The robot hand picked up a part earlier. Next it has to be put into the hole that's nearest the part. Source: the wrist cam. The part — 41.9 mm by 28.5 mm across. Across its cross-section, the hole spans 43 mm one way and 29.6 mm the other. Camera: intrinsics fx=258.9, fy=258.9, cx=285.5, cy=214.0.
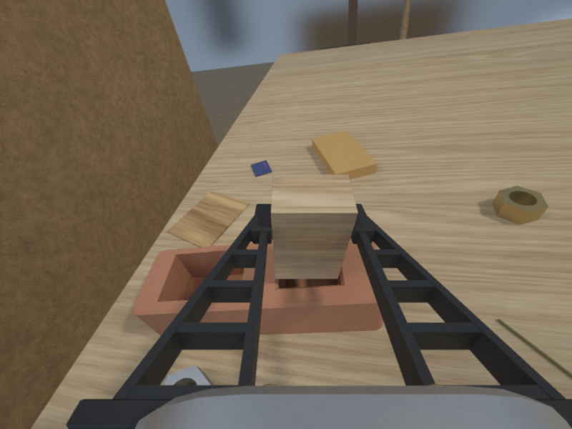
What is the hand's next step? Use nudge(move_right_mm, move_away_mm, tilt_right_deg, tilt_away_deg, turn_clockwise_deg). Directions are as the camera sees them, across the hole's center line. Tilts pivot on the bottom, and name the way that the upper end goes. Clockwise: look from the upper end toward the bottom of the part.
nudge(1.3, -2.0, -8, 5, 1)
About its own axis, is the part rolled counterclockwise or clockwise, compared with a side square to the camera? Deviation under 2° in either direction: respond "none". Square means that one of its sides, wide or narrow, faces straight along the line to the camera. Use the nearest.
counterclockwise
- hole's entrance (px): (308, 266)
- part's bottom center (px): (305, 260)
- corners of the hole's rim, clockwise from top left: (279, 252), (336, 248), (341, 283), (277, 287)
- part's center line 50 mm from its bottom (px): (310, 213)
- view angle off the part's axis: 32°
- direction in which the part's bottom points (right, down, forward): [0.00, 0.67, 0.75]
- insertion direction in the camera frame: [0.14, 0.71, 0.69]
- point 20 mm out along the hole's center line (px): (305, 249)
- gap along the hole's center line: 5.1 mm
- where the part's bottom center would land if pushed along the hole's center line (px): (306, 264)
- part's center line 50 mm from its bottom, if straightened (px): (297, 209)
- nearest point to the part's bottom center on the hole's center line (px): (307, 262)
